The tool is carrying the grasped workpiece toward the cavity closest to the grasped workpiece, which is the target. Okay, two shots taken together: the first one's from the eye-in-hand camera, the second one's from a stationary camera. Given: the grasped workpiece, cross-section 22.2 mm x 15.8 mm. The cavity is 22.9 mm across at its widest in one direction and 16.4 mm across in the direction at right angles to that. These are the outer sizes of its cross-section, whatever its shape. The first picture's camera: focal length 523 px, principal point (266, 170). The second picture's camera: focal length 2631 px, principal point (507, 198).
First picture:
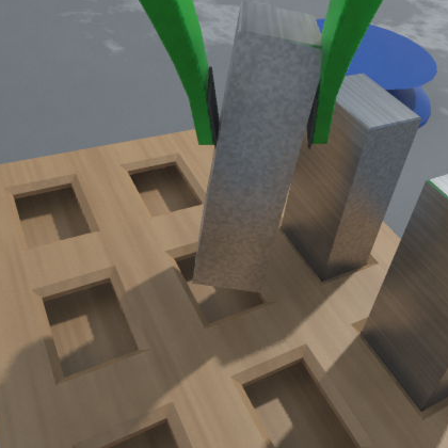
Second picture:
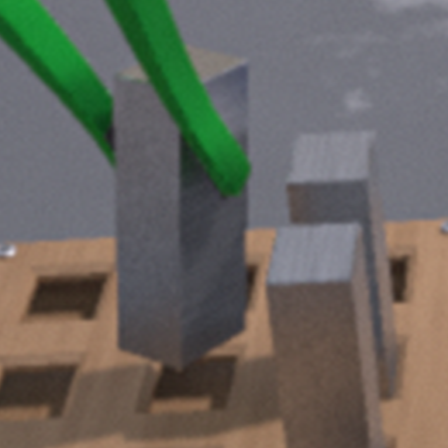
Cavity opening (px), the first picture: (219, 275)
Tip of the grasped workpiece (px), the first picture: (228, 257)
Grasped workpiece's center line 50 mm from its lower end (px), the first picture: (270, 67)
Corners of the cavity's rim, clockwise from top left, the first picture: (174, 254), (228, 238), (267, 298), (209, 319)
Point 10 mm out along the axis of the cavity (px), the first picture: (223, 249)
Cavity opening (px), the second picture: (191, 377)
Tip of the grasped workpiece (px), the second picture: (182, 341)
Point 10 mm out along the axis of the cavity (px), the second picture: (185, 335)
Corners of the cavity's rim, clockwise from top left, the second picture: (160, 351), (237, 347), (225, 404), (144, 408)
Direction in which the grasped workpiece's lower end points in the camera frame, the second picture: [-0.05, 0.92, 0.38]
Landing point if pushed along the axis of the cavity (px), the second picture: (188, 385)
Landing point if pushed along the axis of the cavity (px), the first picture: (224, 284)
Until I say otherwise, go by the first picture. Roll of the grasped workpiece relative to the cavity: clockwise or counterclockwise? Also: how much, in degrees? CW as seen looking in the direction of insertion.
Clockwise, 29°
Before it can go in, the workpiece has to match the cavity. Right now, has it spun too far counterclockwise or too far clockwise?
clockwise
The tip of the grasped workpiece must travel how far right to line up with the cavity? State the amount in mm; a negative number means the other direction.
-1.5
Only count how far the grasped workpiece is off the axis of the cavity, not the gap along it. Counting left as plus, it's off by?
-1.5 mm
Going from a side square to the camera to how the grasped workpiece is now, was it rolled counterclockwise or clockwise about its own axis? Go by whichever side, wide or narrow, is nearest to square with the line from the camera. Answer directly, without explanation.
Counterclockwise
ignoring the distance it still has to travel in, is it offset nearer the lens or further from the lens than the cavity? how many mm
nearer the lens, 2.8 mm
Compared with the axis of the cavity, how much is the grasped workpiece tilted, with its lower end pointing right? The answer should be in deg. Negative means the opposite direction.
-4
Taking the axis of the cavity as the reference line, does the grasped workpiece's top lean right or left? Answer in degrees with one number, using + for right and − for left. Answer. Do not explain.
+4
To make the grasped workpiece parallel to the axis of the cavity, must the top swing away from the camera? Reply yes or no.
No
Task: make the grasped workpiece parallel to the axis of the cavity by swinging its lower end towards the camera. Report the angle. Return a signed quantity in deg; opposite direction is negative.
-7
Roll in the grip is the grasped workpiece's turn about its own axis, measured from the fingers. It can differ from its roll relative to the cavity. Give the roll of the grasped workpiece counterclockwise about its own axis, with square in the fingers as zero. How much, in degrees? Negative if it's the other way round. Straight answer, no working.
+1
